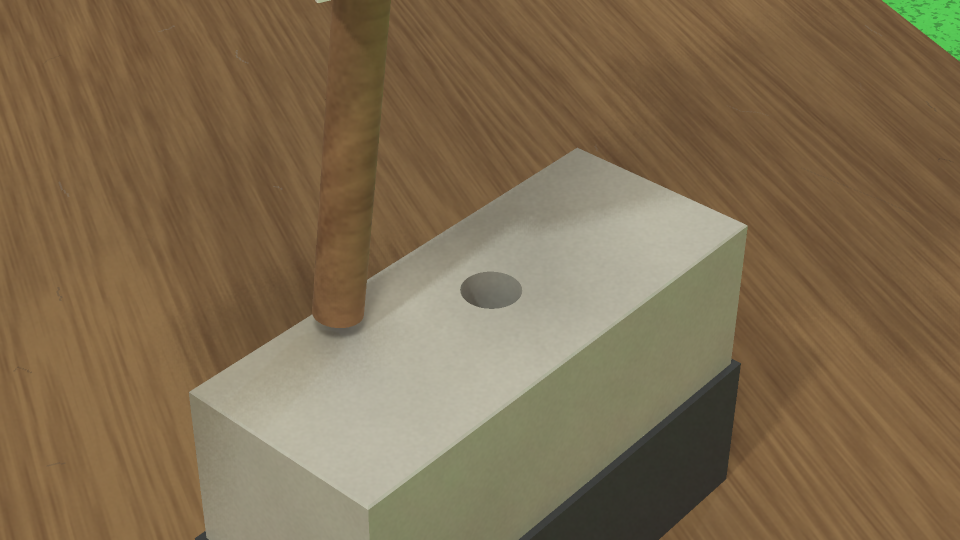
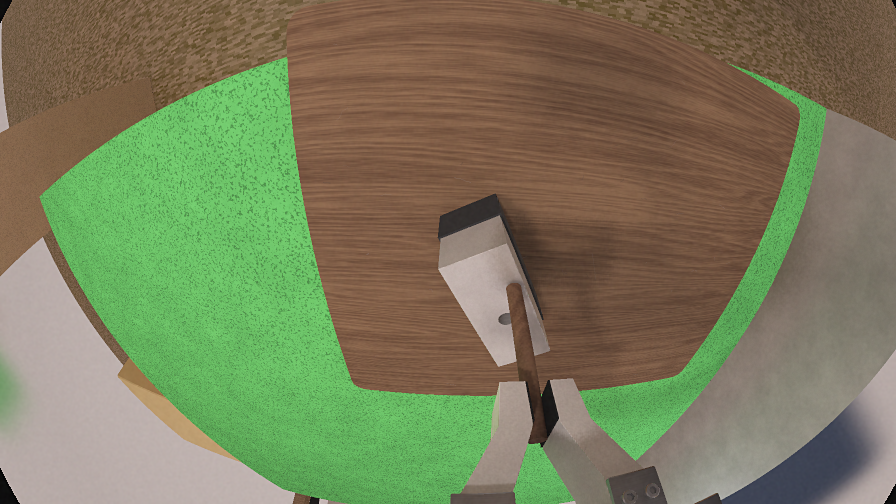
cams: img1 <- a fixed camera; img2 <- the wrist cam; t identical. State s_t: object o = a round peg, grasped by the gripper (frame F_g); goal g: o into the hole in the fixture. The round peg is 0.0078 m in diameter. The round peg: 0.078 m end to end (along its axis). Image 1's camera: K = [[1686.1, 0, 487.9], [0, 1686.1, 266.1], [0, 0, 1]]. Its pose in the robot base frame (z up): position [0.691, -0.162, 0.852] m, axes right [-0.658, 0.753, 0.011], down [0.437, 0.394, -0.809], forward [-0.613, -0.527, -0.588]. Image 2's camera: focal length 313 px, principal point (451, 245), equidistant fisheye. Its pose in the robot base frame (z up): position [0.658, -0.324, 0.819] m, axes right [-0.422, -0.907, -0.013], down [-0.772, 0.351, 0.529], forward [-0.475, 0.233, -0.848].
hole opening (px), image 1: (491, 289)
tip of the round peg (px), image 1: (338, 312)
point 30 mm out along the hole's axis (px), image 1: (493, 124)
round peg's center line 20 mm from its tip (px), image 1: (346, 198)
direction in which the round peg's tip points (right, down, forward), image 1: [-0.11, 0.83, 0.55]
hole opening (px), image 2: (506, 319)
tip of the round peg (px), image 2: (513, 288)
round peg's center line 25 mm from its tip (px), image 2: (520, 327)
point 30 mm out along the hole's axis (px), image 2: (513, 361)
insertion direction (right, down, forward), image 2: [0.01, -0.53, 0.85]
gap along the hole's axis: 2.7 mm
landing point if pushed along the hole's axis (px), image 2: (512, 284)
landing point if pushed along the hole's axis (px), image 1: (338, 327)

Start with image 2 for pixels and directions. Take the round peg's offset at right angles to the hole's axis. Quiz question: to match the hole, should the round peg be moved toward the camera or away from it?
Away from it

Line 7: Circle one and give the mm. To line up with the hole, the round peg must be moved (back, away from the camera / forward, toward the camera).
Back, away from the camera, 24.0 mm

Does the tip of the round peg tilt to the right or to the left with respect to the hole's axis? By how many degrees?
1 degree right

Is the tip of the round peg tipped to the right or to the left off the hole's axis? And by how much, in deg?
1 degree right

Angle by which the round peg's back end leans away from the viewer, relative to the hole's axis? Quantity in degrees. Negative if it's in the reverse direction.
6
